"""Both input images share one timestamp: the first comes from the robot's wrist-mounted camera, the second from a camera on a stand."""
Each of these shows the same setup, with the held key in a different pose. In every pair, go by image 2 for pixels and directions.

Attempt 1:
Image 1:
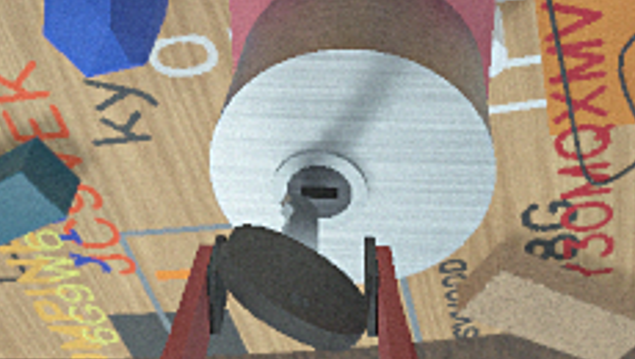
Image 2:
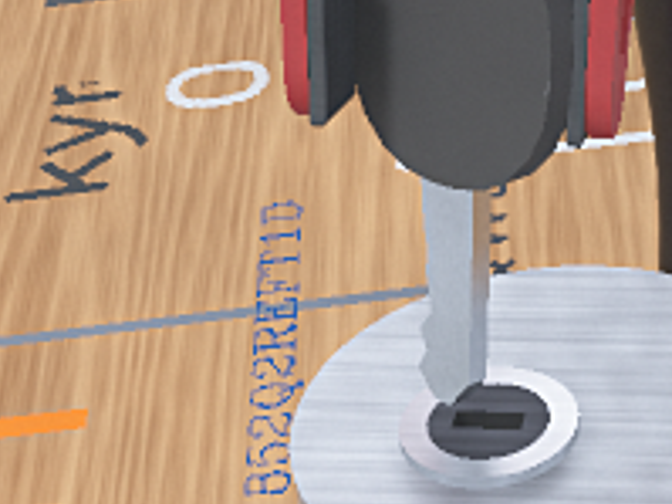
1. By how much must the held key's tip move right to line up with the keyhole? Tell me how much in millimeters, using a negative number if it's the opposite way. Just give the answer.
3.6
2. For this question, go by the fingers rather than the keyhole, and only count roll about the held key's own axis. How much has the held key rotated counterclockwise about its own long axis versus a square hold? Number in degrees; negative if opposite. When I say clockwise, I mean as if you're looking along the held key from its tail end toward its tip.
-31
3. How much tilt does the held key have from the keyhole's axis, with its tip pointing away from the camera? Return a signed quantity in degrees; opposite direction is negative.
-13
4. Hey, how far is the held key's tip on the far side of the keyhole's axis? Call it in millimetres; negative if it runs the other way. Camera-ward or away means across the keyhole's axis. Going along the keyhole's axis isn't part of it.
0.8
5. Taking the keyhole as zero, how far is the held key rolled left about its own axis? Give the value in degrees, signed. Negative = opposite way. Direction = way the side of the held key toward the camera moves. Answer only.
31
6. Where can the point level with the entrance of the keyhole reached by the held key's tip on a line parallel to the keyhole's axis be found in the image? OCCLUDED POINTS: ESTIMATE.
(454, 420)

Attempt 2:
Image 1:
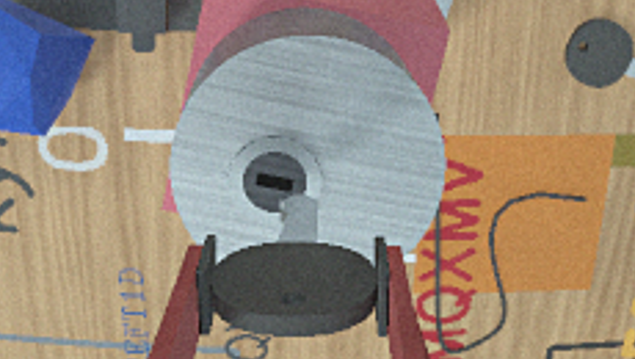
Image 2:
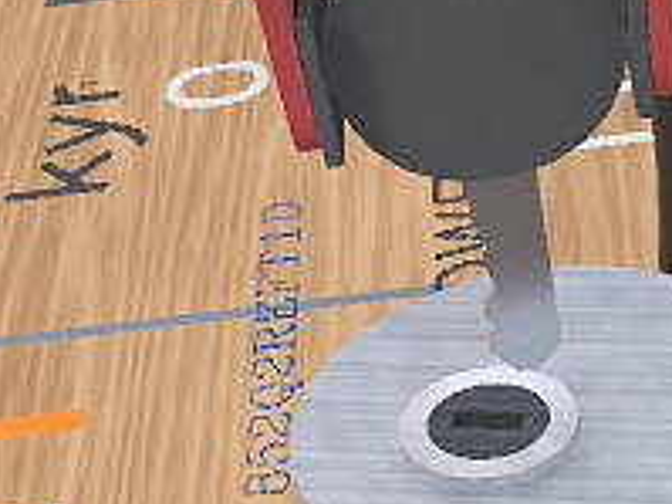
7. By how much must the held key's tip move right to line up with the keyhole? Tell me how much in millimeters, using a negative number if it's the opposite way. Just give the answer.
-5.0
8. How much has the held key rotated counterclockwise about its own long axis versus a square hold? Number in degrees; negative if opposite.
0
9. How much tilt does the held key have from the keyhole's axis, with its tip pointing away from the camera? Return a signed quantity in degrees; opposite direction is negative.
2
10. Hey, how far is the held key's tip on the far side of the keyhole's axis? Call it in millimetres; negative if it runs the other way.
-1.4
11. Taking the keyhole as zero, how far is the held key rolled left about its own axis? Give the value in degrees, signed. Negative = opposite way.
-13
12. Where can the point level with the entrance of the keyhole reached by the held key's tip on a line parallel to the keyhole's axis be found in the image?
(535, 423)

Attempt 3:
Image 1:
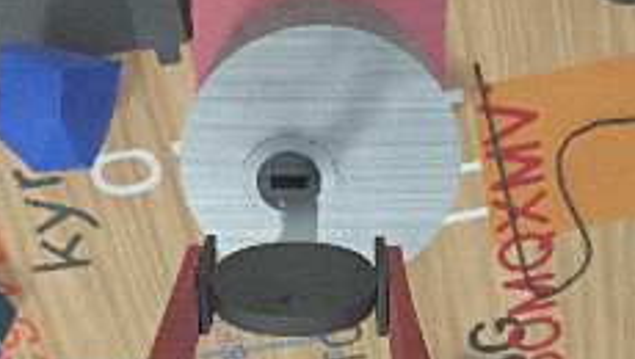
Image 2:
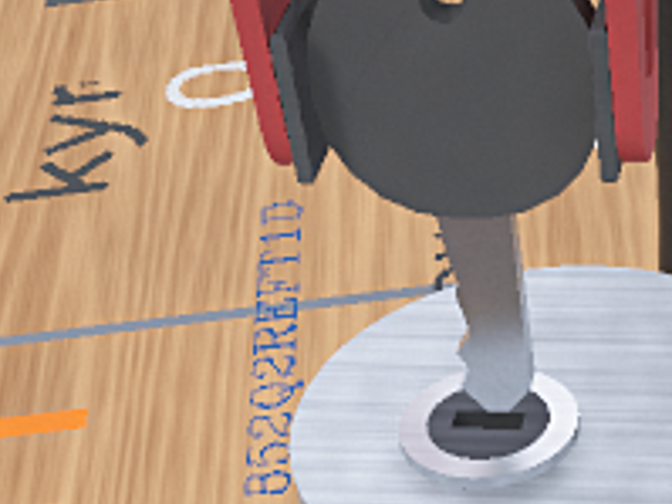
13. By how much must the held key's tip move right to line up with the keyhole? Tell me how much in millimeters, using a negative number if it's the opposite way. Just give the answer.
-1.6
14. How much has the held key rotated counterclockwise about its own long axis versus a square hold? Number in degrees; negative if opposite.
0
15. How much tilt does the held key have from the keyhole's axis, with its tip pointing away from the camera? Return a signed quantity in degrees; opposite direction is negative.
0
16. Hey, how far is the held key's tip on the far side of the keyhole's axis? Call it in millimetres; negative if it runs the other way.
-3.0
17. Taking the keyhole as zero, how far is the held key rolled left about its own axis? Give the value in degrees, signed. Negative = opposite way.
0
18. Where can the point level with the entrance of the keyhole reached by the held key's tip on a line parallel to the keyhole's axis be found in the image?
(504, 435)

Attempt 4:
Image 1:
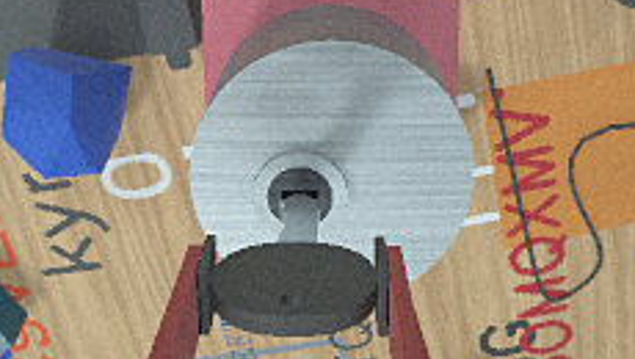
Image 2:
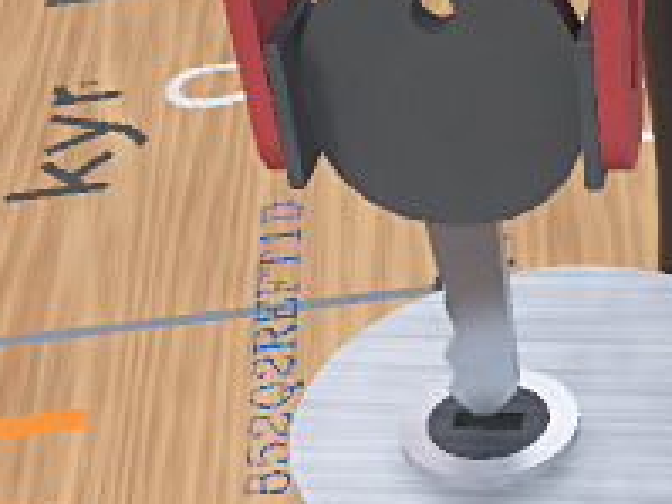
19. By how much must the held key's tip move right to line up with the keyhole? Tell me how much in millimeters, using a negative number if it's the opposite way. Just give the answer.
0.0
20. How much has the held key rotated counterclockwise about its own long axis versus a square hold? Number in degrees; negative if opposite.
0
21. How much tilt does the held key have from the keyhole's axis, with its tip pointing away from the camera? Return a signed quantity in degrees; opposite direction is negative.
0
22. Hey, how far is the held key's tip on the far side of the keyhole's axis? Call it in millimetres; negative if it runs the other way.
0.0
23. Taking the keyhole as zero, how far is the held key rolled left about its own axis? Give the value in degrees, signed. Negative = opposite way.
0
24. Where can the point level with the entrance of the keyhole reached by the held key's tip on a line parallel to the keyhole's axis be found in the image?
(488, 420)

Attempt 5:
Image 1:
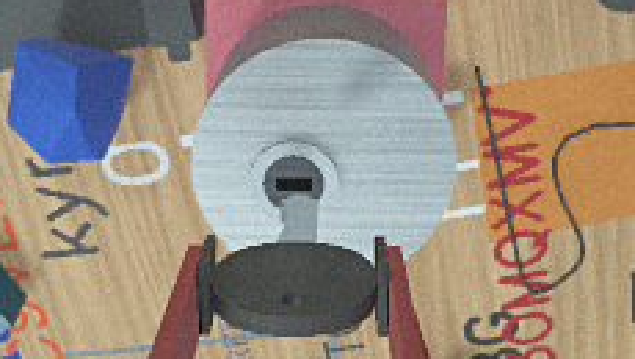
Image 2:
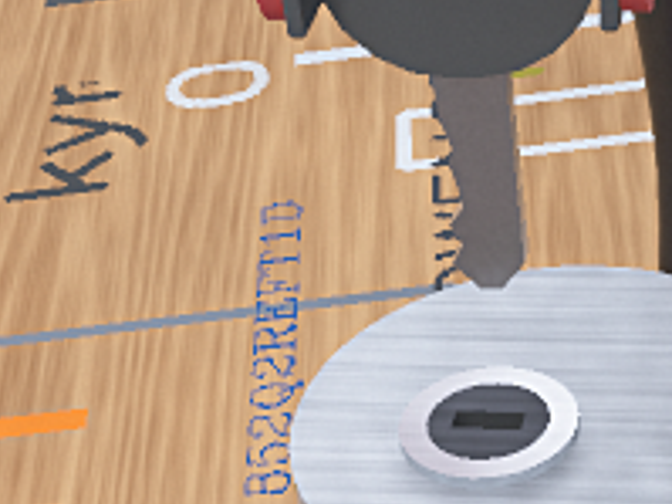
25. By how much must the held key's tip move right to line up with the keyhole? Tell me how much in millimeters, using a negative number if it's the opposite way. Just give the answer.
-2.3
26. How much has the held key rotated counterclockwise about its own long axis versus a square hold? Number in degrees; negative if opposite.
0
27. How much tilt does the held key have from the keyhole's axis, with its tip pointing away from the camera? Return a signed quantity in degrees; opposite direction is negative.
0
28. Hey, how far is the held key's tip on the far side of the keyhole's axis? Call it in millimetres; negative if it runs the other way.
2.1
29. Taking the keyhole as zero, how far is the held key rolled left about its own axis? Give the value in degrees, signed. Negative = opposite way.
-1
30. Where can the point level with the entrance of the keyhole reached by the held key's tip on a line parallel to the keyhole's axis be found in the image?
(507, 406)

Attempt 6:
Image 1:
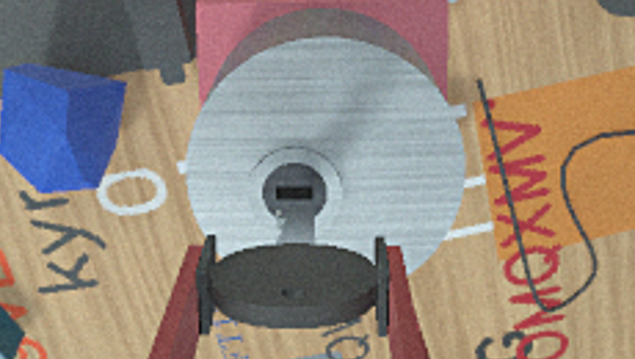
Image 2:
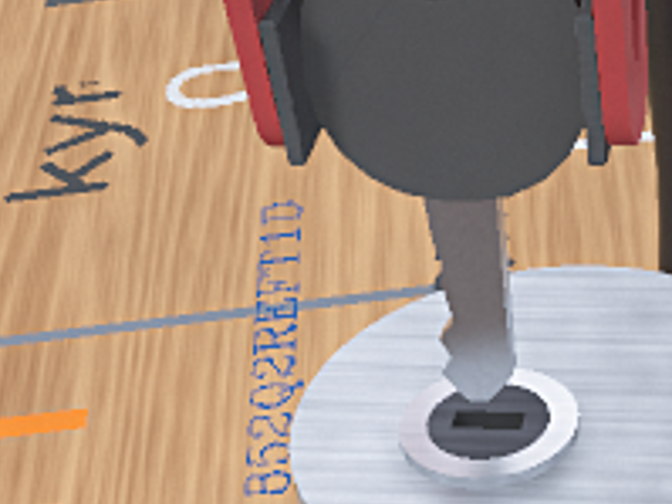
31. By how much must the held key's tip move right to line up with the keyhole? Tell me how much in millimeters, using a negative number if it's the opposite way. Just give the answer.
0.3
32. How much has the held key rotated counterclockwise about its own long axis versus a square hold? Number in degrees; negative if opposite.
0
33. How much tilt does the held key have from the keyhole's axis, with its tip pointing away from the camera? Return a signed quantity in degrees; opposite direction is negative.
-2
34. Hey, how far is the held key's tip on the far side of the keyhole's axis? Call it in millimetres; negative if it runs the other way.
-1.9
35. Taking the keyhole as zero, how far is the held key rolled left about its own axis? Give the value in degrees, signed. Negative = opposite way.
1
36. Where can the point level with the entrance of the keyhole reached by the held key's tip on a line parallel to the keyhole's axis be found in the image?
(486, 431)
